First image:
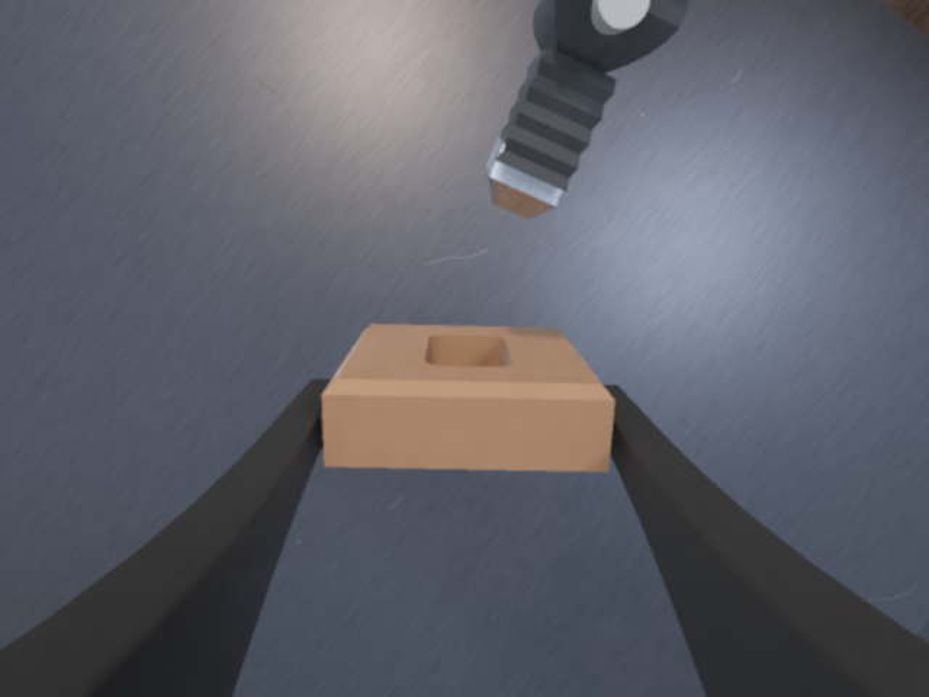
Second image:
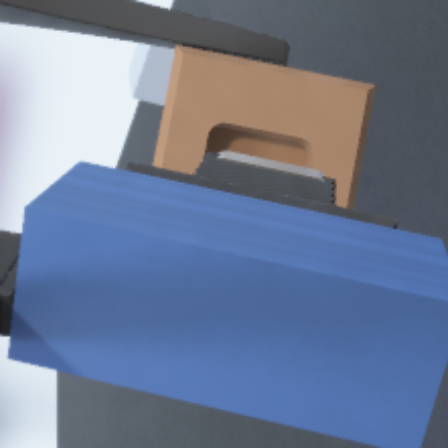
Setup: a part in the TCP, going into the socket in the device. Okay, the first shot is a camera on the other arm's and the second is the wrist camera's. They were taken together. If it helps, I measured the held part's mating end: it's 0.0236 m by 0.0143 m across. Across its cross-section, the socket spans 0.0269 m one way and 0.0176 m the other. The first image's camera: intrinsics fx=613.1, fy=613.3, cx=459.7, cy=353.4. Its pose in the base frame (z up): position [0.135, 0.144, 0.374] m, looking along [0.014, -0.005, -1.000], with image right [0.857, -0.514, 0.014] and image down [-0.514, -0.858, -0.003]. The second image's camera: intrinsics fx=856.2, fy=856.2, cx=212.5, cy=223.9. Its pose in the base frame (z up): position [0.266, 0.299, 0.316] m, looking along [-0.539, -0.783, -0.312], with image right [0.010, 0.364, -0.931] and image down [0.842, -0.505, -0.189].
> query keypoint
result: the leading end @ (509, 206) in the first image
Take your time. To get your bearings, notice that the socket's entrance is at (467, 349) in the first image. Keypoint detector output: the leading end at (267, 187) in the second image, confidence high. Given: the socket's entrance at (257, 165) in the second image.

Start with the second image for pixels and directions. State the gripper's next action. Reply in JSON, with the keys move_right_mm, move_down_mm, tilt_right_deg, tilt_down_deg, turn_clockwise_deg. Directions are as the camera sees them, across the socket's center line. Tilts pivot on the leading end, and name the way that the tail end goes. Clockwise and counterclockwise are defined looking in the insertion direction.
{"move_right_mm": 1.3, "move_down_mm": -7.6, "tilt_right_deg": 11, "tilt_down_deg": -20, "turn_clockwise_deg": 0}
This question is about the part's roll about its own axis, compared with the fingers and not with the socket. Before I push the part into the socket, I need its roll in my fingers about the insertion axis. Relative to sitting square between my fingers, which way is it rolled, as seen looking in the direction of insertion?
Clockwise
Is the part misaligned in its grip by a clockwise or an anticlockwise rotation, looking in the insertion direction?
Clockwise
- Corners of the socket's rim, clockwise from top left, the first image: (429, 334), (503, 336), (514, 367), (423, 365)
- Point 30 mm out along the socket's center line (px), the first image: (471, 206)
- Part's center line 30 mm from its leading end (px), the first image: (577, 55)
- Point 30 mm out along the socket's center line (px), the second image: (273, 151)
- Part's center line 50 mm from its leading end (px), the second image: (242, 271)
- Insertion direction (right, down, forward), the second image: [-0.06, 0.03, 1.00]
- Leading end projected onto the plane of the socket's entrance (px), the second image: (252, 195)
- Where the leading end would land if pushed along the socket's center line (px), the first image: (503, 350)
